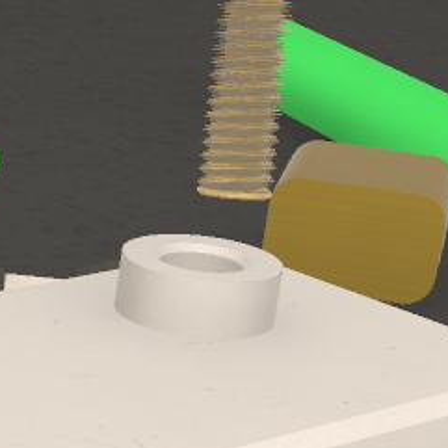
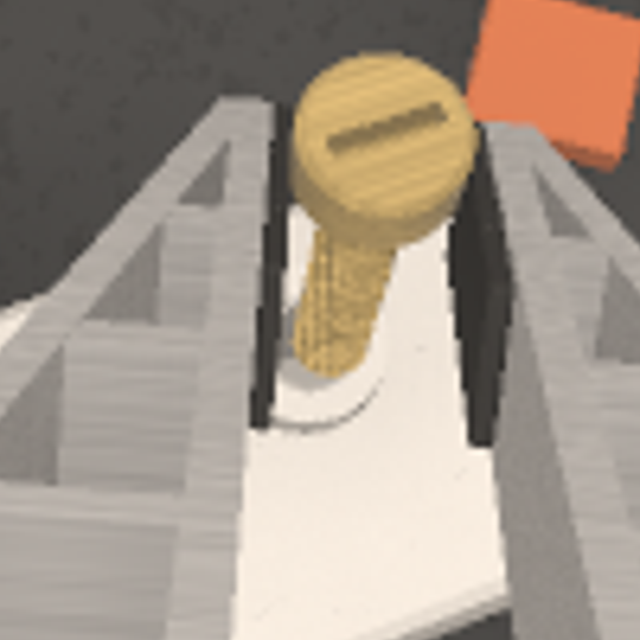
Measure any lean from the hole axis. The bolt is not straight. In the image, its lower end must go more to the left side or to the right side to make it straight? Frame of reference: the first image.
left
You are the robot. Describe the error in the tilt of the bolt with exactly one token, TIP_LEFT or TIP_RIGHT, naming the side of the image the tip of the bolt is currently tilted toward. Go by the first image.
TIP_RIGHT
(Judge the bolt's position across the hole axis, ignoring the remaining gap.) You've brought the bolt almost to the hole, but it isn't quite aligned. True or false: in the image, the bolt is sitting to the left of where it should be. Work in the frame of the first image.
False
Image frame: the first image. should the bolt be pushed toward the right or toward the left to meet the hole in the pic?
toward the left
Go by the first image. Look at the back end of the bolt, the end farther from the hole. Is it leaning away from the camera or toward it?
Away
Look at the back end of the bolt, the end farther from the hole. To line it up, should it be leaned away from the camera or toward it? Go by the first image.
Toward it
